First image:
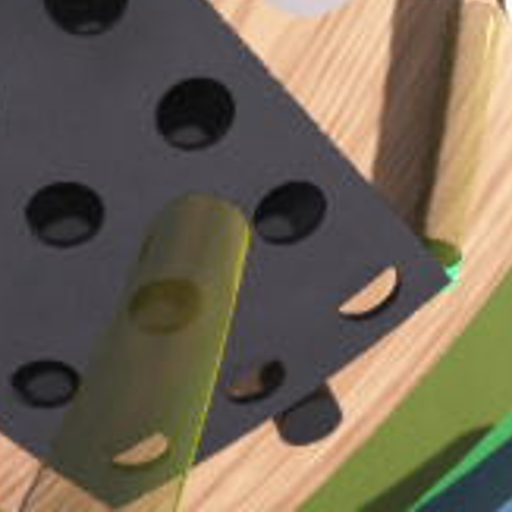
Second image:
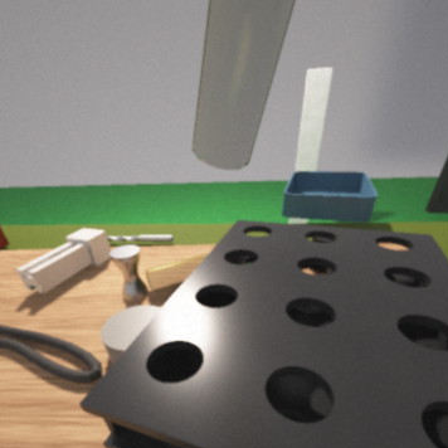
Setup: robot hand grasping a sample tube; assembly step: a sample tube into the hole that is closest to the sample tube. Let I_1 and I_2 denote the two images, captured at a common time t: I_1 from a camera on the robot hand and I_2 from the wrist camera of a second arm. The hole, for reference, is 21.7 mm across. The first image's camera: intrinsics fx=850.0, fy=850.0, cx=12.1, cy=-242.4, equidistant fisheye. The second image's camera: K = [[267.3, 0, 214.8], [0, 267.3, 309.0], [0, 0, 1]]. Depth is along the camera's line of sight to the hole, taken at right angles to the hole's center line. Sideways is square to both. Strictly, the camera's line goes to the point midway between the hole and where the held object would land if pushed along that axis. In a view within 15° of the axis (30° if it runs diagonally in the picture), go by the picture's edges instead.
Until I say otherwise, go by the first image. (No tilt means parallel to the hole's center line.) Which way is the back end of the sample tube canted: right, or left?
It's canted left.
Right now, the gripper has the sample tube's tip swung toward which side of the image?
Right
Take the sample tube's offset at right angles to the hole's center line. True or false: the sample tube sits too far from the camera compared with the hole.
False
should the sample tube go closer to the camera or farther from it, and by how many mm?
farther from the camera, 6.1 mm
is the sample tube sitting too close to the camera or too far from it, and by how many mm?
too close to the camera, 6.1 mm
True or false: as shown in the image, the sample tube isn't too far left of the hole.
False
